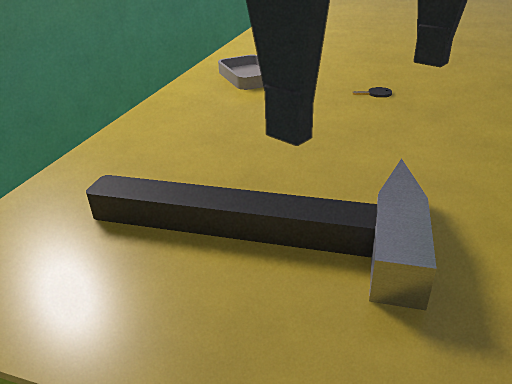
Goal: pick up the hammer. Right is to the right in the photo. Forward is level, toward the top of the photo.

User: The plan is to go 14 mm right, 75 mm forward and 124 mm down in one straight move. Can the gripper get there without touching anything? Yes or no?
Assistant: No
